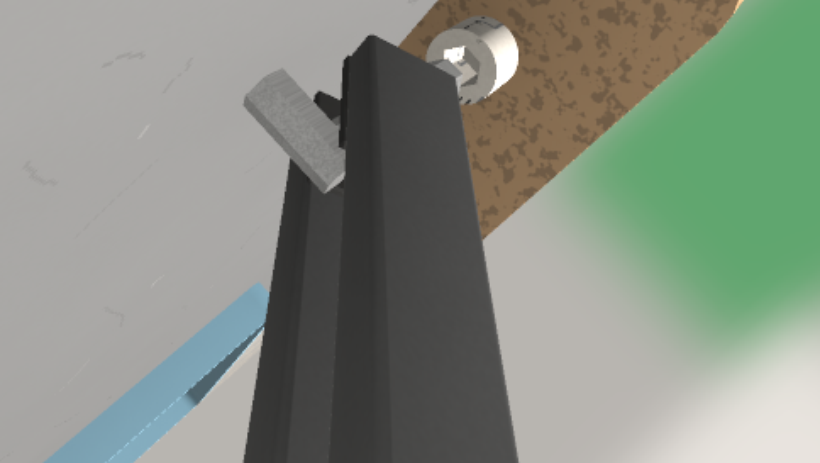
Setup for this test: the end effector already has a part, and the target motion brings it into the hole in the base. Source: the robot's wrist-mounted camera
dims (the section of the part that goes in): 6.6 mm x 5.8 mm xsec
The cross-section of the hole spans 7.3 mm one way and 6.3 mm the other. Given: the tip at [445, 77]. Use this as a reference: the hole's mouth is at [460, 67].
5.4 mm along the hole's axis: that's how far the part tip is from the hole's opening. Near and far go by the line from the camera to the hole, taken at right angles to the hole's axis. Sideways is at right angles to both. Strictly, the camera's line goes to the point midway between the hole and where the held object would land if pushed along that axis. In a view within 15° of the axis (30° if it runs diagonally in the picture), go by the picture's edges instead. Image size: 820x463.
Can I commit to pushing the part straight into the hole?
Yes. It's lined up and straight, so guide it straight in.
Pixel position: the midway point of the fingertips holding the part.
[374, 95]
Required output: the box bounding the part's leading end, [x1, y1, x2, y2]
[427, 57, 463, 96]
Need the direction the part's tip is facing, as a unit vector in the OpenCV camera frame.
[0.42, -0.31, 0.85]
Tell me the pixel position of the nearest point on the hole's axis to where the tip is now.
[445, 76]
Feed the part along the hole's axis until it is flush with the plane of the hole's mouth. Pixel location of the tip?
[460, 67]
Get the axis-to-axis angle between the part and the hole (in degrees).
0°
